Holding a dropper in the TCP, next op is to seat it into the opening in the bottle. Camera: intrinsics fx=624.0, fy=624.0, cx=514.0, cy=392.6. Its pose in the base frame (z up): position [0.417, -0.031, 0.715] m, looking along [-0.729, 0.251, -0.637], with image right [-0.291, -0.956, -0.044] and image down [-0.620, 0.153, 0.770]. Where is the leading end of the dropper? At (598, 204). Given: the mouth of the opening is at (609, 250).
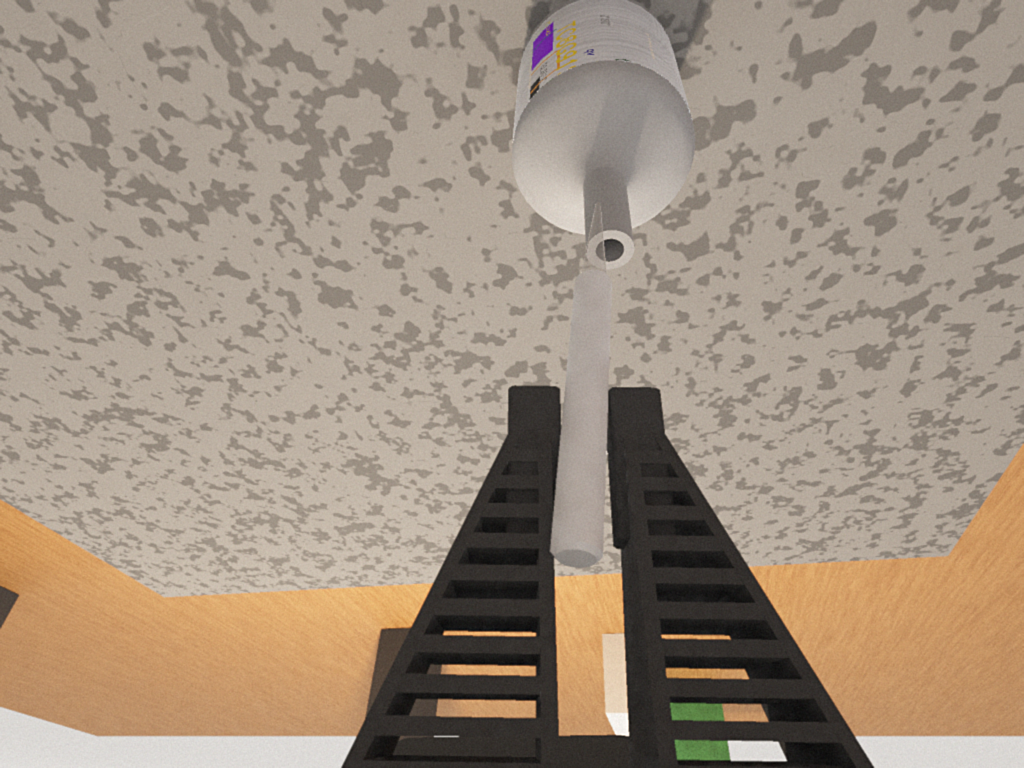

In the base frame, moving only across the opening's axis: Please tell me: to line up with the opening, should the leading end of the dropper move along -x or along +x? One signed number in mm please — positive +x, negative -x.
-18
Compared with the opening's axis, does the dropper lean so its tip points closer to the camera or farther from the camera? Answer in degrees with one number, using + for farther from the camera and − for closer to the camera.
1
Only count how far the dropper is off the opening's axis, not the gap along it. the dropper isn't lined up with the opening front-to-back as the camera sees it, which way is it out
forward, toward the camera
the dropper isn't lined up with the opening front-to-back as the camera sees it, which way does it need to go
back, away from the camera
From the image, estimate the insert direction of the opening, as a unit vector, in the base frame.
[0.00, 0.00, -1.00]
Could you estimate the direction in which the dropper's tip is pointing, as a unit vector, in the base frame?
[-0.03, -0.07, -1.00]
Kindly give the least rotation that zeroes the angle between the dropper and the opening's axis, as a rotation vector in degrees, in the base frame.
[4, -2, 0]
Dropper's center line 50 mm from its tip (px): (590, 330)
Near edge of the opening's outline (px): (609, 238)
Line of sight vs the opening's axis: 38°
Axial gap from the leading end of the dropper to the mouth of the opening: 2 mm
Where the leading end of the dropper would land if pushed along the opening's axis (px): (597, 200)
